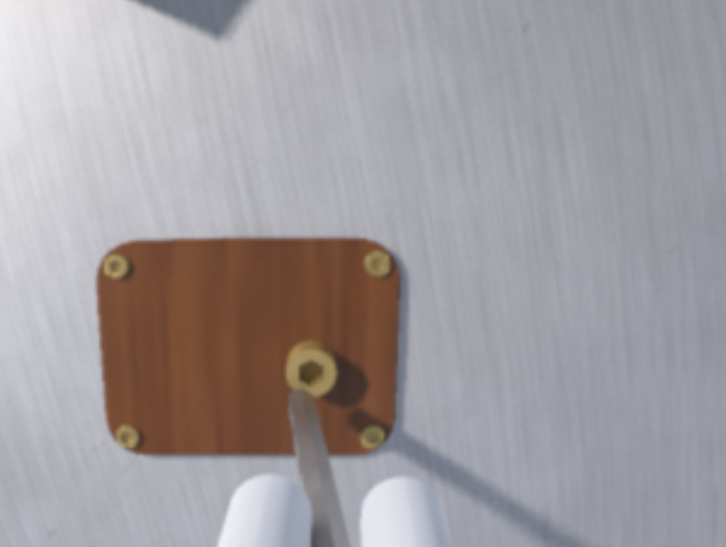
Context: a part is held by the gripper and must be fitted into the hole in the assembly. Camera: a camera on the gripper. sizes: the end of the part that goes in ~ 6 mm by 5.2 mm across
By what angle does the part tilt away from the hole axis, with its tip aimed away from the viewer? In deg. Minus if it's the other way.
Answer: 0
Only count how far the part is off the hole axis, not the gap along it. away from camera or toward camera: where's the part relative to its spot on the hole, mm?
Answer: away from camera, 4.7 mm
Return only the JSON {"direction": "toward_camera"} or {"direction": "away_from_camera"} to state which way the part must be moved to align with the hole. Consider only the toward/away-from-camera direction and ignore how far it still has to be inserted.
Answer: {"direction": "toward_camera"}
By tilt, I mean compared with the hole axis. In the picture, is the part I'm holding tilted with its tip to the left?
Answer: Yes
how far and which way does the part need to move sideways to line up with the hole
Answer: 2.2 mm right
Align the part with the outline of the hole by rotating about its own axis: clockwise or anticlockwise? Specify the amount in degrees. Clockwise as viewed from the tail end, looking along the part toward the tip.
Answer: 0°
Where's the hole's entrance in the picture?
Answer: (311, 373)
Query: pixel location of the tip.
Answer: (300, 400)
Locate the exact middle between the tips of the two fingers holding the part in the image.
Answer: (336, 527)
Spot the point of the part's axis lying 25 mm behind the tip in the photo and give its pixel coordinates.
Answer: (308, 440)
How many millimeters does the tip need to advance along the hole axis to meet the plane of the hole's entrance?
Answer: 5.4 mm
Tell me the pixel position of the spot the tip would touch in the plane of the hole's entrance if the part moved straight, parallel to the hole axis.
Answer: (300, 393)
